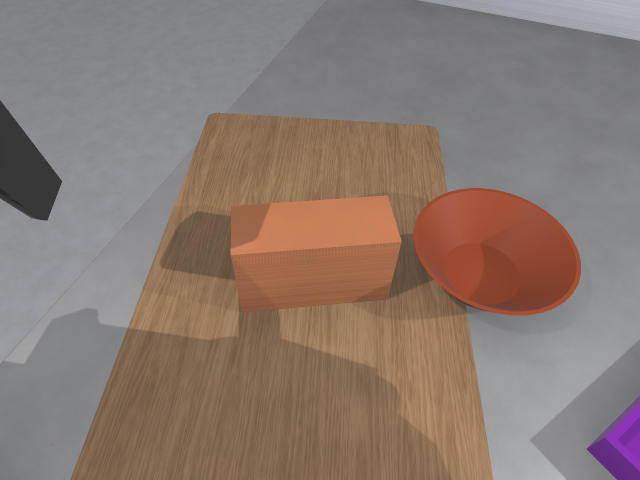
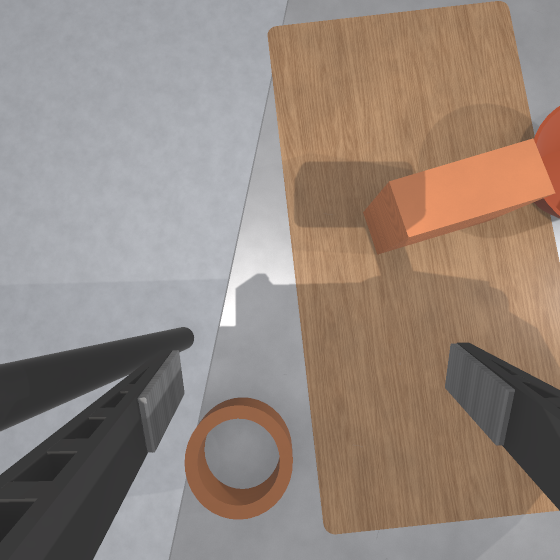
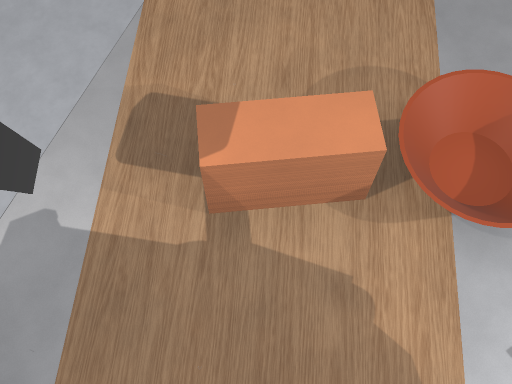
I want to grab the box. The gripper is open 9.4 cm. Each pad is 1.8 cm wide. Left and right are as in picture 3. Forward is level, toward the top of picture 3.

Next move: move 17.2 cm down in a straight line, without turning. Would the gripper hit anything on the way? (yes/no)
no
